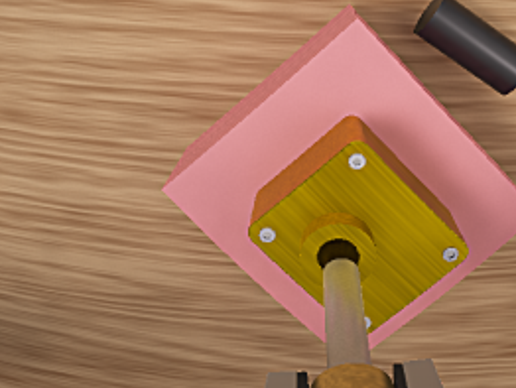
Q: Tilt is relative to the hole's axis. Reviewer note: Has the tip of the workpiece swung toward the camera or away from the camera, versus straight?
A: The tip has swung 4° toward the camera.
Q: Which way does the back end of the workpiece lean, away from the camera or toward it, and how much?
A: Away from the camera, 4 degrees.
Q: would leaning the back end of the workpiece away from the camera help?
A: no
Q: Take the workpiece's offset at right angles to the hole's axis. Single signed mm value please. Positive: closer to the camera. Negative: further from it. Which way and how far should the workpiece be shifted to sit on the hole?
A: 4
